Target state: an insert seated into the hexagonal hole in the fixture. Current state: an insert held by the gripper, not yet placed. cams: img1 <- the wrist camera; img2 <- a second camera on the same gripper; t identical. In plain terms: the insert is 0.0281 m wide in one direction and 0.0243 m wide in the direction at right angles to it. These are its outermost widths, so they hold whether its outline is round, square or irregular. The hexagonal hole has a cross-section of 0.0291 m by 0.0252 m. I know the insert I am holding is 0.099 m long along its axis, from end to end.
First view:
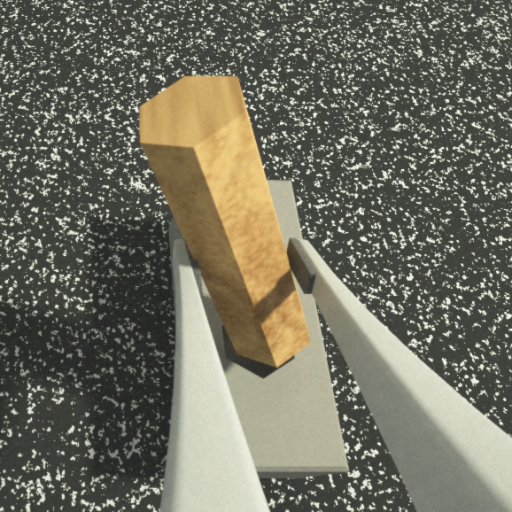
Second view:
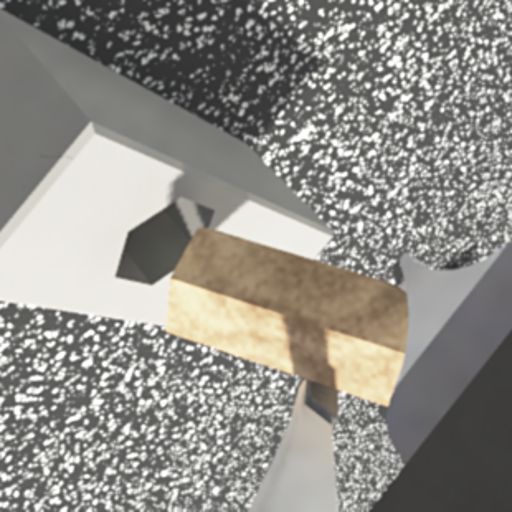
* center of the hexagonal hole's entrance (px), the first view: (257, 338)
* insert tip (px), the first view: (269, 330)
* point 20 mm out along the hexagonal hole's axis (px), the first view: (275, 322)
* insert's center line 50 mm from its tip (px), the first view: (236, 240)
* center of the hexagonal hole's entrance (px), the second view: (166, 242)
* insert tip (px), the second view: (193, 278)
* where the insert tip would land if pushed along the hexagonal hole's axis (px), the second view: (163, 242)
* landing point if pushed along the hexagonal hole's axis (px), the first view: (258, 340)
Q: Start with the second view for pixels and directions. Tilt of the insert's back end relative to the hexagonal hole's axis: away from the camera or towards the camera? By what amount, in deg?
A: away, 8°
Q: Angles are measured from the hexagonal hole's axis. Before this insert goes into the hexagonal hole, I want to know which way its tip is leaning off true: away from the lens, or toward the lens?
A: Toward the lens
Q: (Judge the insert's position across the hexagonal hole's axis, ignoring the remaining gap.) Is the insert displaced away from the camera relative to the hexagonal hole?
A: No
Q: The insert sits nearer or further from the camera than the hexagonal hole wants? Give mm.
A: Nearer, 1 mm.
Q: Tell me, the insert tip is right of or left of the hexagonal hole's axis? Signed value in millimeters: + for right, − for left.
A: 0
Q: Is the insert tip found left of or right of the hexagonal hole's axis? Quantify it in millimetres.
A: 0 mm
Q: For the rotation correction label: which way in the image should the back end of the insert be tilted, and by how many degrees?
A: Left, 30°
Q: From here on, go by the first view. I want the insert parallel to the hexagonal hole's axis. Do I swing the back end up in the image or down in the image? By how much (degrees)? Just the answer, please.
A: down, 16°
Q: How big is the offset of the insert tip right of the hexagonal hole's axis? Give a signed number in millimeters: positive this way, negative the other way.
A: 0
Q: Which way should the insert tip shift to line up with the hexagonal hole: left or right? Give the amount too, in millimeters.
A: 0 mm
